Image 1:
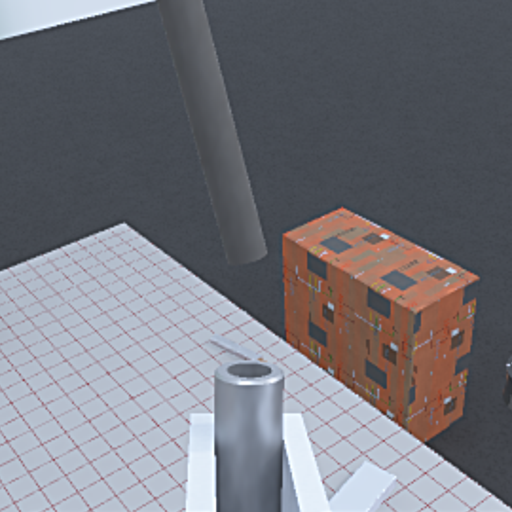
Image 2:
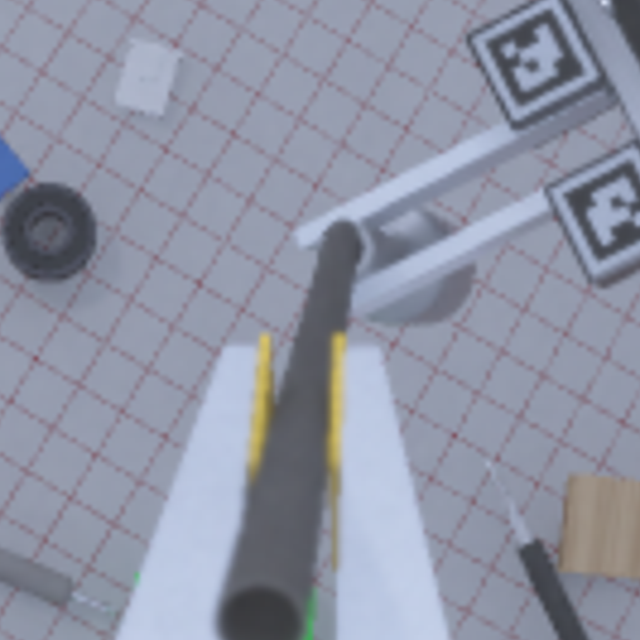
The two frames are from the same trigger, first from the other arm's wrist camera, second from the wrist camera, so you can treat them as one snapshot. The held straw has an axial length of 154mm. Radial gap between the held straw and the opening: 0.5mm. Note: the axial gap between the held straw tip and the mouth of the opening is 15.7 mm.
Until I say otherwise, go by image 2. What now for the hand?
Swing the held straw's rear end 10.2 degrees to the left and 11.6 degrees toward the top of the picture, pivoting on its tip. Shift the held straw 2.9 mm to the left and 0.8 mm toward the bottom of the picture. Then push it straight in.
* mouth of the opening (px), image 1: (249, 370)
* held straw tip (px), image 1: (247, 257)
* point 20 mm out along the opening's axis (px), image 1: (250, 219)
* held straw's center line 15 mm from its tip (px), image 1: (216, 140)
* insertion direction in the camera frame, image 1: [0.00, 0.98, 0.20]
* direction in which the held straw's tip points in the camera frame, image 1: [0.26, 0.93, 0.26]
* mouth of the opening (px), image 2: (345, 248)
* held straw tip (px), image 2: (342, 236)
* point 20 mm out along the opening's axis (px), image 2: (316, 240)
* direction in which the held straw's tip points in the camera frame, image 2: [0.00, -0.03, 1.00]
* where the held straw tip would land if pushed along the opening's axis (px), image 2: (363, 243)
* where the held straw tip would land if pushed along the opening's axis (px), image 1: (246, 377)
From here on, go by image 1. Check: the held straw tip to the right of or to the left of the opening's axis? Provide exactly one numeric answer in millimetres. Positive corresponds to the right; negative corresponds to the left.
-0.3
